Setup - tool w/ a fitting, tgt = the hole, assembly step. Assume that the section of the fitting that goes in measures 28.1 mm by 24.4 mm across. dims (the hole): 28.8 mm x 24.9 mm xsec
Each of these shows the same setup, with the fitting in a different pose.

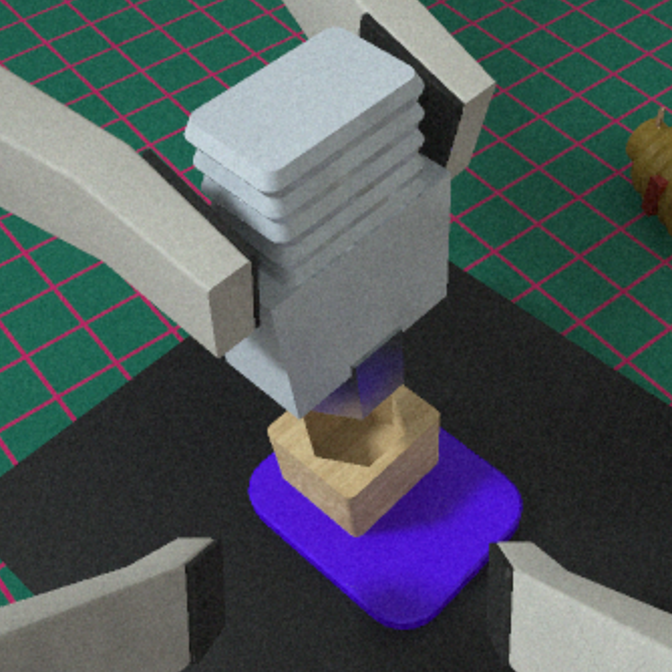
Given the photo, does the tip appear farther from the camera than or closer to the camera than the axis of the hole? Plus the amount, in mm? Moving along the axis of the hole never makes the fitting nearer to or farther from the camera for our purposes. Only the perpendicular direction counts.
0.0 mm

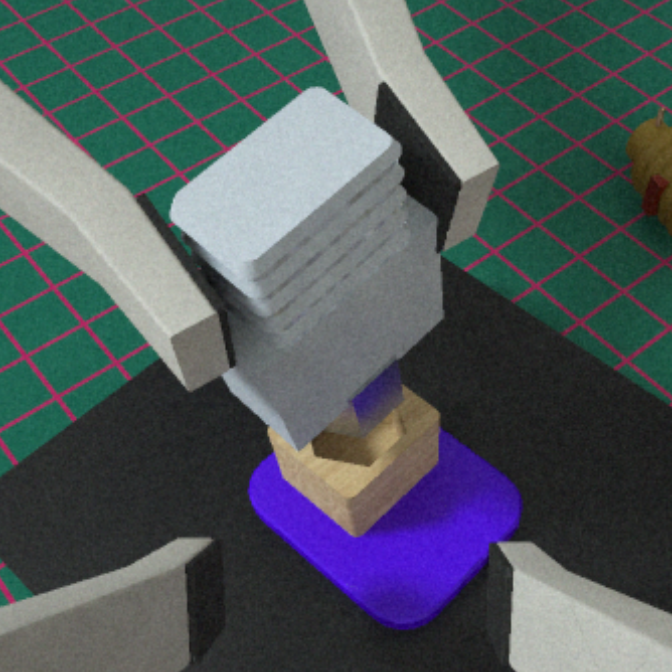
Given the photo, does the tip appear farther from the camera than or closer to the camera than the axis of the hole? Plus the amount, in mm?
Closer, 0.1 mm

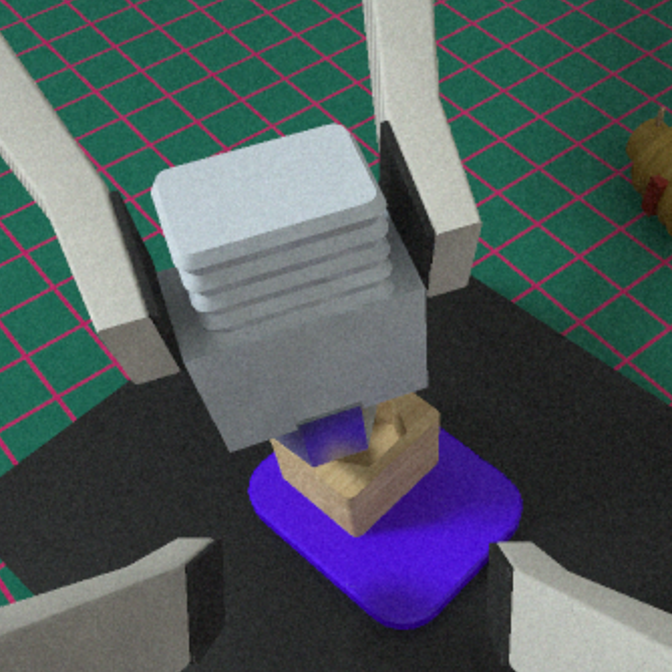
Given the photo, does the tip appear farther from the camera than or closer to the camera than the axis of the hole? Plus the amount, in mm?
Closer, 5.6 mm

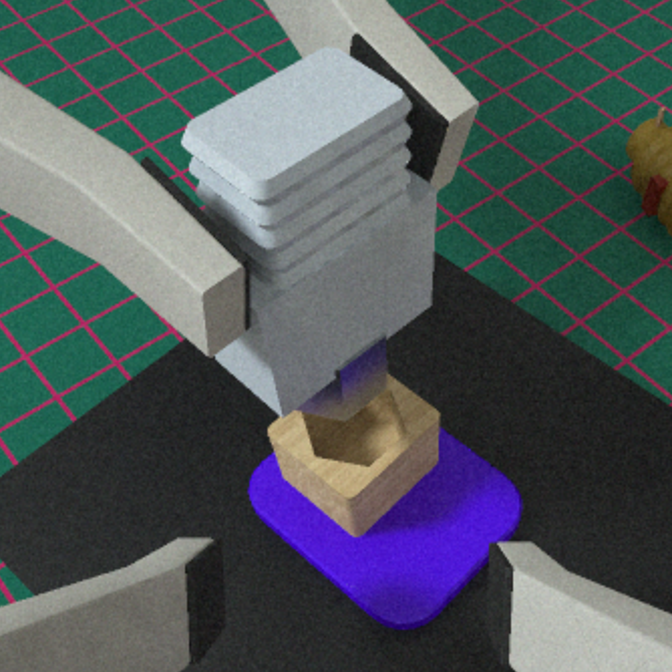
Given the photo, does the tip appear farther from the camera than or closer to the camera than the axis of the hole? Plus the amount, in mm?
Farther, 3.7 mm

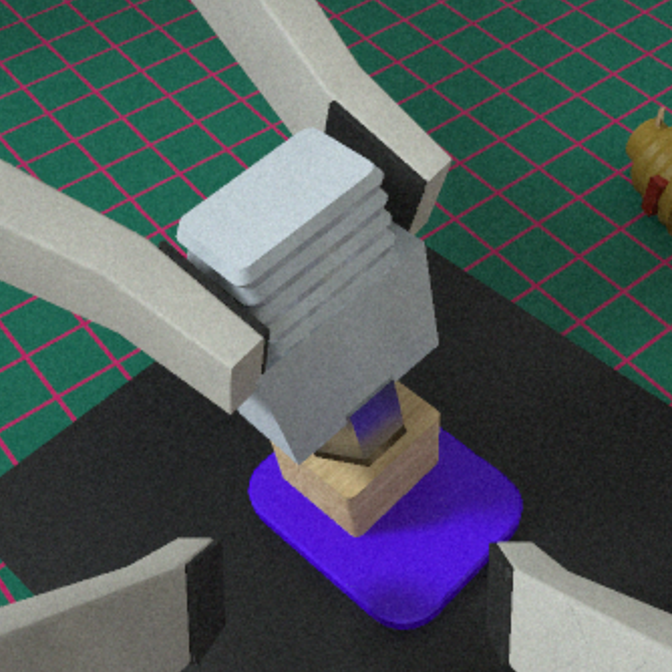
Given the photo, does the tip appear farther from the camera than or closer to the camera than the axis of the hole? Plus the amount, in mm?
Farther, 0.1 mm

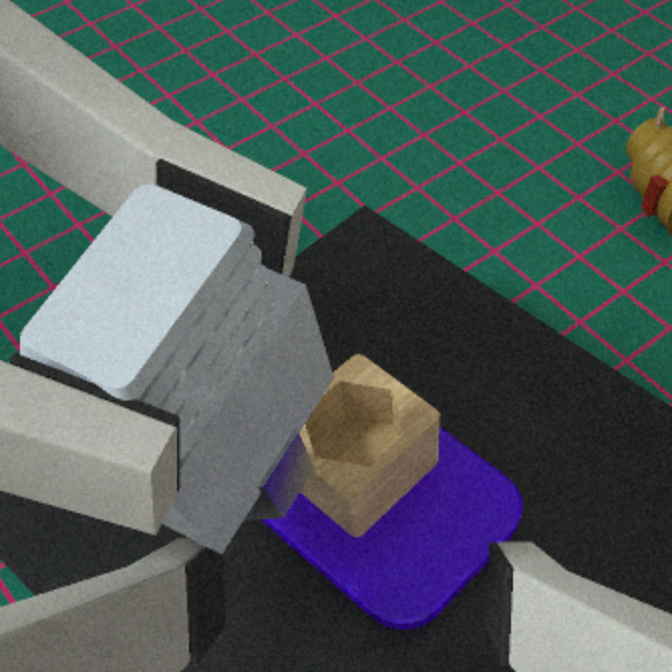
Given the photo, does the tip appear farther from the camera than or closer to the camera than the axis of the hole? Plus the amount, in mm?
Closer, 16.1 mm

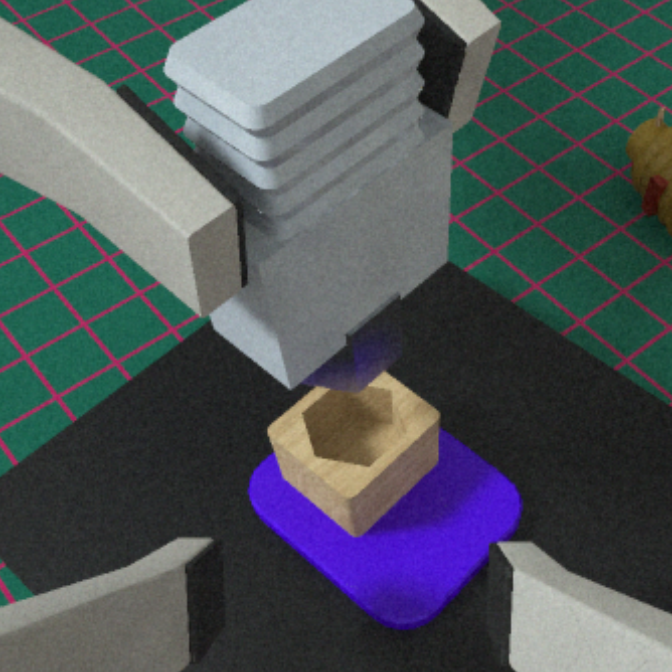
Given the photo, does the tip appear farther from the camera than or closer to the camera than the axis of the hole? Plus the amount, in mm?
Farther, 0.1 mm

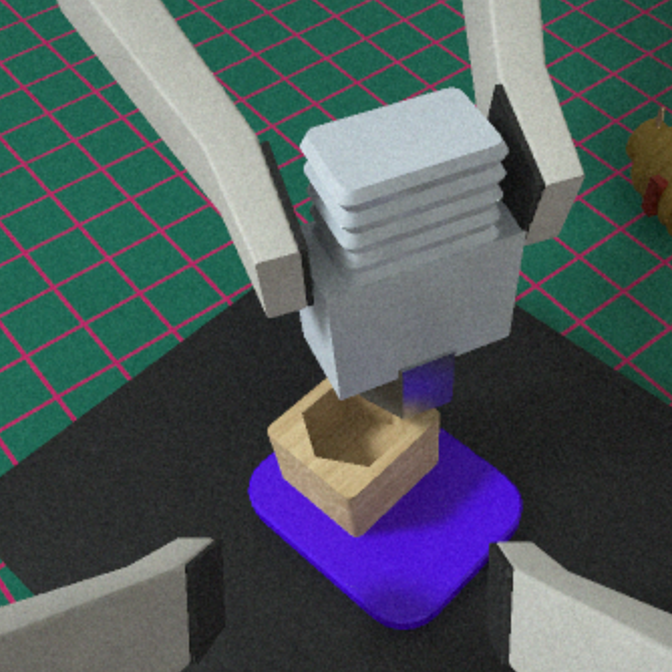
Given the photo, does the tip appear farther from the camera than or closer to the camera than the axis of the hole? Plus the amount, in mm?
Farther, 10.7 mm
